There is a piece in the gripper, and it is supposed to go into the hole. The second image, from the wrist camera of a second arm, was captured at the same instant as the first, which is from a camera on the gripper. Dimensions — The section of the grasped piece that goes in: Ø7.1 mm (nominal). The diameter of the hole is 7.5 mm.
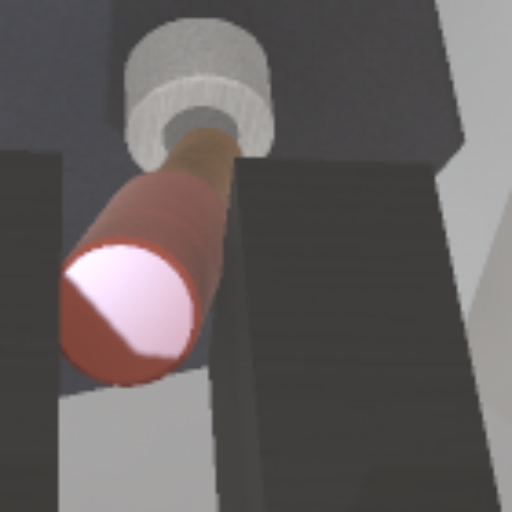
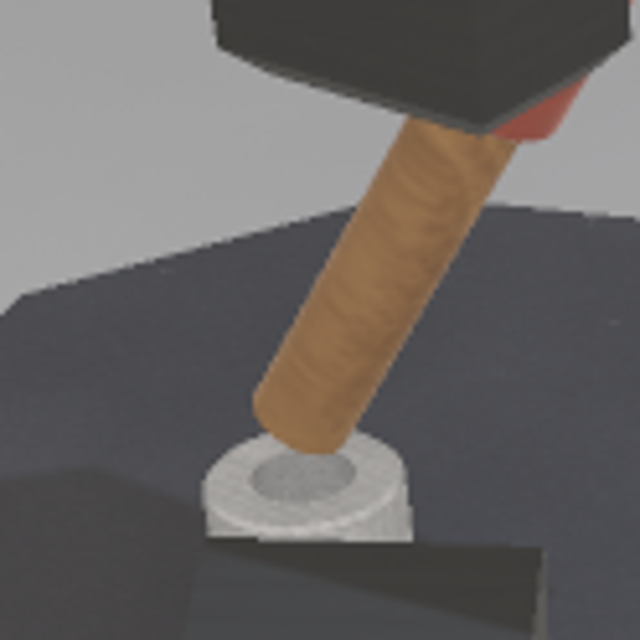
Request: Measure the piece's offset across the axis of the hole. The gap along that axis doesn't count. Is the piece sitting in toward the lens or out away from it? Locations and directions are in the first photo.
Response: in
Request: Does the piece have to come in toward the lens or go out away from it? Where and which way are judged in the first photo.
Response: out
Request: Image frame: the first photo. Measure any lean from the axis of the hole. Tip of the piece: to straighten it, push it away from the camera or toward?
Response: Toward
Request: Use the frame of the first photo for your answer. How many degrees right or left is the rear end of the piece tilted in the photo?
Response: 6° left.
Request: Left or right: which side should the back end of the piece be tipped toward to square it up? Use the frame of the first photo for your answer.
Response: Right
